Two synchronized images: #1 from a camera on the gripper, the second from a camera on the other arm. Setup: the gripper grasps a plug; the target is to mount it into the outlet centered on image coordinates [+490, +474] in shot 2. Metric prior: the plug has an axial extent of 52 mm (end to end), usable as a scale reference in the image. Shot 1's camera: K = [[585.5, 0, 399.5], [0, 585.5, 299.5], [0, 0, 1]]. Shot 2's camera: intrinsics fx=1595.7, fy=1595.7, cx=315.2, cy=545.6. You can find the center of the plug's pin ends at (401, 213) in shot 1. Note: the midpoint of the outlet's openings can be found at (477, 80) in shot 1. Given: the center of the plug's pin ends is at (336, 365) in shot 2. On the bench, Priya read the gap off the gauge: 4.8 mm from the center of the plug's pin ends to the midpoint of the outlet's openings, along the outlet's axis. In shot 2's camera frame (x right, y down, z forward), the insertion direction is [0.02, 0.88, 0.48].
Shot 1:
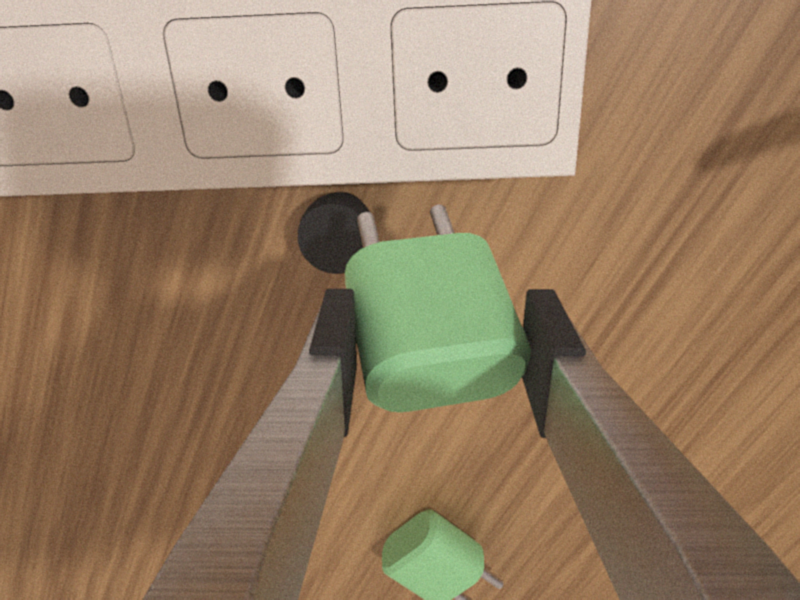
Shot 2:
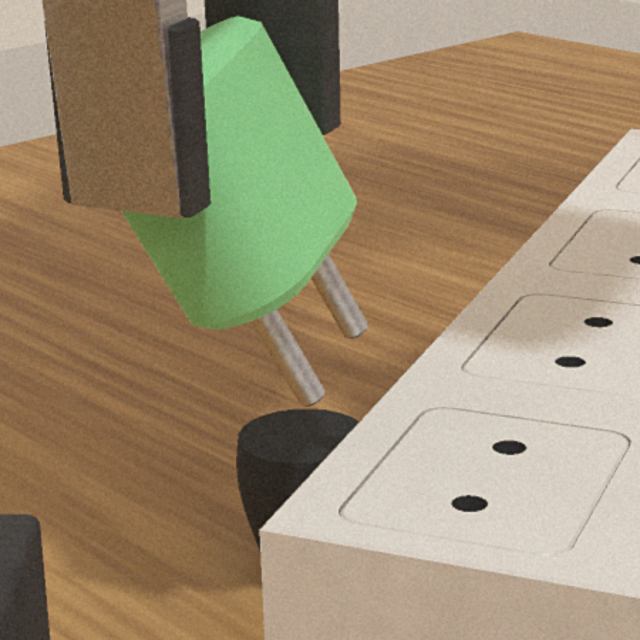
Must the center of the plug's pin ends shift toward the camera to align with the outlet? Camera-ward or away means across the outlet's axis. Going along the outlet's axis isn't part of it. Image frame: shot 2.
Yes
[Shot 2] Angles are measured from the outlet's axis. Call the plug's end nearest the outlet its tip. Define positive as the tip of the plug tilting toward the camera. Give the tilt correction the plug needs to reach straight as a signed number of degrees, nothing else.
3
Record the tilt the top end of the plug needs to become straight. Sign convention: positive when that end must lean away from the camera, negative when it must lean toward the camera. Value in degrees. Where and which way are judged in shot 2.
3°
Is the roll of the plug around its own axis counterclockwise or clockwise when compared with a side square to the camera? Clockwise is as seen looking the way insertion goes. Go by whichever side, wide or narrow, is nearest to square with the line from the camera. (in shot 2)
Clockwise
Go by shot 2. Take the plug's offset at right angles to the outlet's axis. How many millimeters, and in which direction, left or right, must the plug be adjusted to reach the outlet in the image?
22.9 mm, right
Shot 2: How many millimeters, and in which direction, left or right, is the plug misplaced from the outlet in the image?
22.9 mm, left
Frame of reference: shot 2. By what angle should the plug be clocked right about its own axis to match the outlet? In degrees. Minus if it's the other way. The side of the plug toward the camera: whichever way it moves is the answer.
2
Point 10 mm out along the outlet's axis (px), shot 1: (481, 85)
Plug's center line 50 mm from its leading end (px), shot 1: (449, 376)
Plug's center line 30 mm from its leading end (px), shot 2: (241, 202)
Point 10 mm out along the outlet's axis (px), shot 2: (492, 409)
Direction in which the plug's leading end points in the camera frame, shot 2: [0.48, 0.76, 0.45]
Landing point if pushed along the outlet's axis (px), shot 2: (337, 393)
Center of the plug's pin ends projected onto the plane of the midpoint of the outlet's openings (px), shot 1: (402, 207)
